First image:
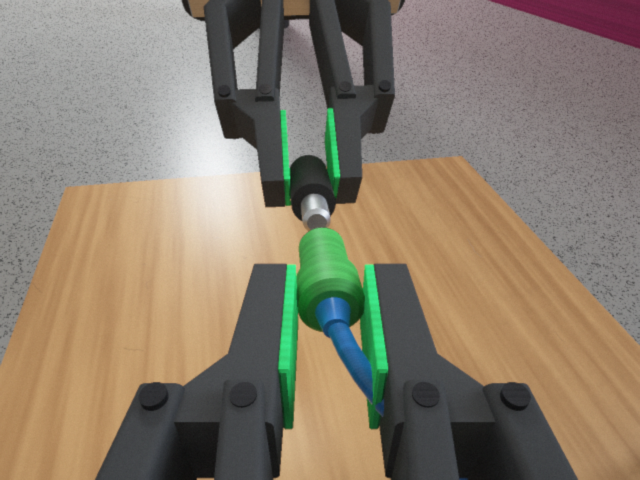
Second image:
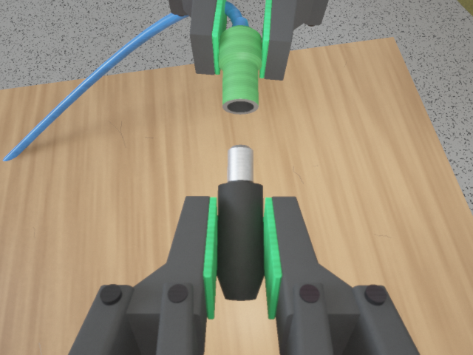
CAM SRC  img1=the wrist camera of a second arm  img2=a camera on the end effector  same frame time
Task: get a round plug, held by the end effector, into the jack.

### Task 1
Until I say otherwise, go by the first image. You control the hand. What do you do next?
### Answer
It's lined up and straight, so guide it straight in.
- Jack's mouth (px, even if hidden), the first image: (321, 247)
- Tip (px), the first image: (317, 222)
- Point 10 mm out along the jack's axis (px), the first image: (318, 230)
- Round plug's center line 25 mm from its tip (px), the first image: (311, 191)
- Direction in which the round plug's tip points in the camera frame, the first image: [0.09, 0.49, -0.87]
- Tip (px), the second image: (240, 147)
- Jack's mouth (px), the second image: (240, 107)
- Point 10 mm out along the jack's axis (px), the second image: (240, 133)
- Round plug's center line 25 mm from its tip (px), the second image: (240, 218)
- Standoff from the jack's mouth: 15.4 mm
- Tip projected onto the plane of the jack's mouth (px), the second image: (240, 107)
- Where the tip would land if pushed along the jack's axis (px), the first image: (321, 247)
